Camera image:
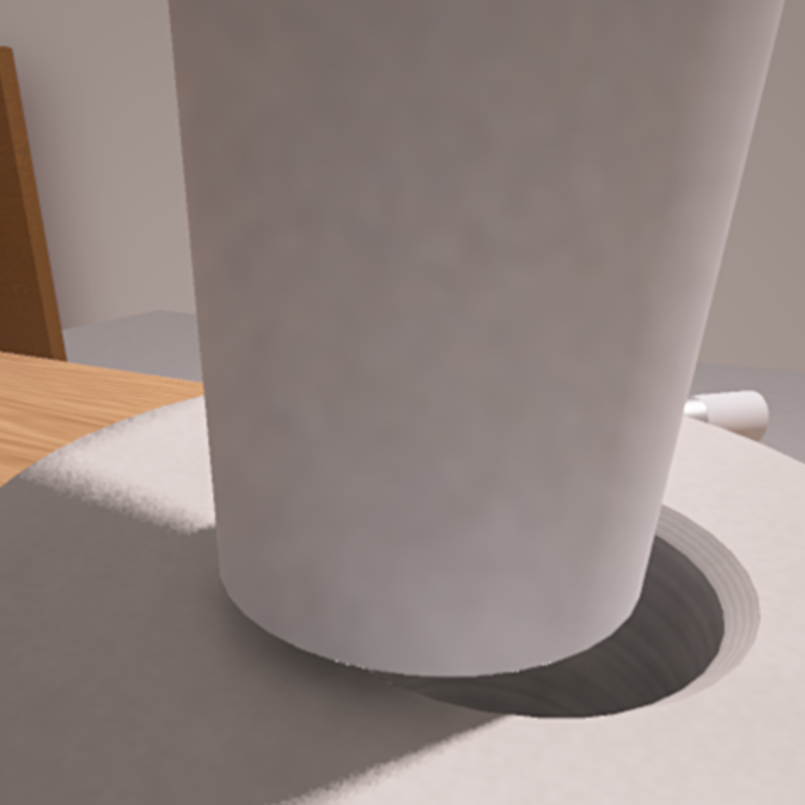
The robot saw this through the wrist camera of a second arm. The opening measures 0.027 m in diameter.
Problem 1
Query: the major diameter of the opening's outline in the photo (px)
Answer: 423
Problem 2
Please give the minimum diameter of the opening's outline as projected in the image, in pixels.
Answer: 219
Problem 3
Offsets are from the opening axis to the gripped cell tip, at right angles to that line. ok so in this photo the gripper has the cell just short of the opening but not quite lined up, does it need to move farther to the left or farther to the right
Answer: farther to the right
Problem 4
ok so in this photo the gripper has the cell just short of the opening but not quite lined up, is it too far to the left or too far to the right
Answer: too far to the left
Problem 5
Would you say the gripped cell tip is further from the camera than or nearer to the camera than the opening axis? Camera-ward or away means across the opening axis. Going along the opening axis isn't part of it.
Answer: Nearer
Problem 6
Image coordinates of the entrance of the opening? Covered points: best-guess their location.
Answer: (512, 562)
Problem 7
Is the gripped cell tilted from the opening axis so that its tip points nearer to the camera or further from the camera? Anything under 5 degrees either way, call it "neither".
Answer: neither
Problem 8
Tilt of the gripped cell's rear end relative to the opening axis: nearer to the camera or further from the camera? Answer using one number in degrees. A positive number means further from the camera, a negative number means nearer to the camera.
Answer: 3
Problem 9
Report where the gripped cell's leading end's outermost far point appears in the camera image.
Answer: (441, 477)
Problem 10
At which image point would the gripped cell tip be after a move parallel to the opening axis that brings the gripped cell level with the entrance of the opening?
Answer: (423, 576)
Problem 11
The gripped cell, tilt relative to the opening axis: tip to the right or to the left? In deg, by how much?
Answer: 0 degrees
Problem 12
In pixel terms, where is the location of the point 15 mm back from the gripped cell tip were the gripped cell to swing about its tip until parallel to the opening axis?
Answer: (442, 314)
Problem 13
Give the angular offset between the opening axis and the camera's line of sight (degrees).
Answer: 59
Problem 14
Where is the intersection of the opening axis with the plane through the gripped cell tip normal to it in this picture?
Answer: (515, 543)
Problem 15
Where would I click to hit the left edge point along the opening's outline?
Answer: (314, 543)
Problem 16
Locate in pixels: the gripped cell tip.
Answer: (424, 557)
